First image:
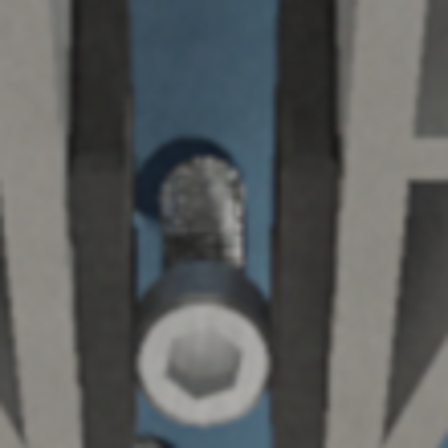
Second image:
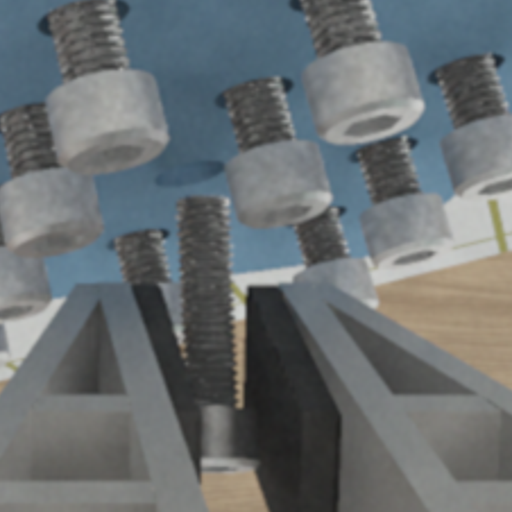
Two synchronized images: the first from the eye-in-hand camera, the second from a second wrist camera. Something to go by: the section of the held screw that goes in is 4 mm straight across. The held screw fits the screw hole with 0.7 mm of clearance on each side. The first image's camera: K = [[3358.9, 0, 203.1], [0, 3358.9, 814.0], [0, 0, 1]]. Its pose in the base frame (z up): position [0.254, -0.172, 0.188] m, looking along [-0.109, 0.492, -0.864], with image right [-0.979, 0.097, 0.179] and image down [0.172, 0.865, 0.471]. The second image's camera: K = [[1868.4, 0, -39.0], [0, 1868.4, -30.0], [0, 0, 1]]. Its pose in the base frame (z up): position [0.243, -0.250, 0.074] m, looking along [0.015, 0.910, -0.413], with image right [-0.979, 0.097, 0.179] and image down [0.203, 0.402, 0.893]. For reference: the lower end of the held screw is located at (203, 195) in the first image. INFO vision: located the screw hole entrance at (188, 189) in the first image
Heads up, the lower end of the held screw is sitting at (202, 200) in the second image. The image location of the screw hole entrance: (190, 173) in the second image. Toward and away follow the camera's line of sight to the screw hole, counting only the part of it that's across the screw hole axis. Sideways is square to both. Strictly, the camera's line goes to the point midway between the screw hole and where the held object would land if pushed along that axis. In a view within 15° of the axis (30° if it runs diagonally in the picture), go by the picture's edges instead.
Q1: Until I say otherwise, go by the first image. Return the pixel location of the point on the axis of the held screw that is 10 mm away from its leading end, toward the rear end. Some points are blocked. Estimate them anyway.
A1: (203, 280)
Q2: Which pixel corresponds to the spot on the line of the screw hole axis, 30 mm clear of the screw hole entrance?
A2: (318, 419)
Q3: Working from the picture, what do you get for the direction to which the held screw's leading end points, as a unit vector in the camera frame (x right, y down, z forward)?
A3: [0.00, -0.54, 0.84]
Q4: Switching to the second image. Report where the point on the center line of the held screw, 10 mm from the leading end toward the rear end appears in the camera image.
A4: (209, 339)
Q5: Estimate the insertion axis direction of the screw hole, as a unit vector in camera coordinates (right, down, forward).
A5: [-0.18, -0.89, 0.41]
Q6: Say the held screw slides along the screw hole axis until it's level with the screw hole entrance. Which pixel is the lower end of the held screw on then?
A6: (195, 171)
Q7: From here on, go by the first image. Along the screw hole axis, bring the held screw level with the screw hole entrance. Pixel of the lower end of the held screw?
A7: (195, 181)
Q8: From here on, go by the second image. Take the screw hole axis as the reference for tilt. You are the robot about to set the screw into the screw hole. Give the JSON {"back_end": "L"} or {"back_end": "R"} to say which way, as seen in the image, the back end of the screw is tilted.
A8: {"back_end": "L"}
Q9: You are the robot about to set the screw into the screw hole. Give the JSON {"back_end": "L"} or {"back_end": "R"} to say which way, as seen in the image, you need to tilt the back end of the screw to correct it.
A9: {"back_end": "R"}
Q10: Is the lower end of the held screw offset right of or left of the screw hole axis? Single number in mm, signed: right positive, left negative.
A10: 0
